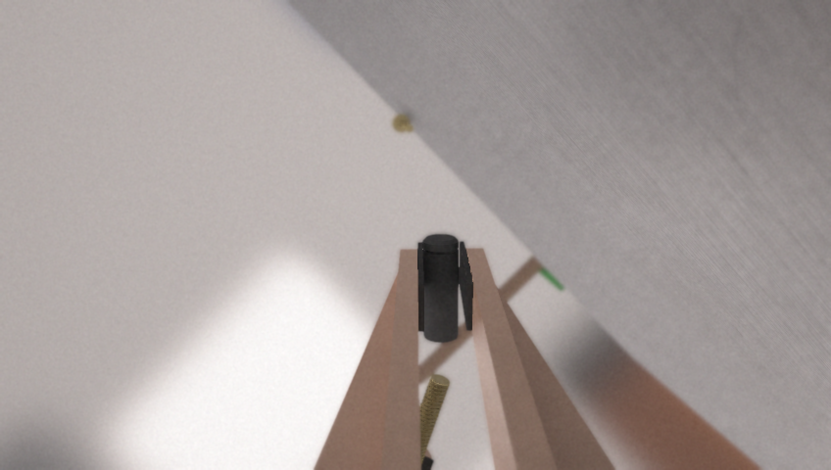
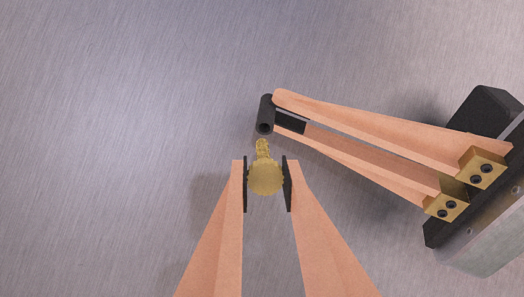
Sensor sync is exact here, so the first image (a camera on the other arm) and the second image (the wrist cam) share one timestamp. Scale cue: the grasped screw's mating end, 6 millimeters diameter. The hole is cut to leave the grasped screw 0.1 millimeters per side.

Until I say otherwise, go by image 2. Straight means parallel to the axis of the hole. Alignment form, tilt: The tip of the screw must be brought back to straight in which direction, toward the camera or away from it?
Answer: The tip must be brought back 18° toward the camera.
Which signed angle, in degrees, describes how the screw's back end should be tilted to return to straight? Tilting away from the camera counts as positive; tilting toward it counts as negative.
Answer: +18°
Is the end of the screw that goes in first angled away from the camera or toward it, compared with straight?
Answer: away
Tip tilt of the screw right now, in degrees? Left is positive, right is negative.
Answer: +5°
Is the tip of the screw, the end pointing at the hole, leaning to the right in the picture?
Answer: No
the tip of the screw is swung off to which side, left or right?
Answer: left
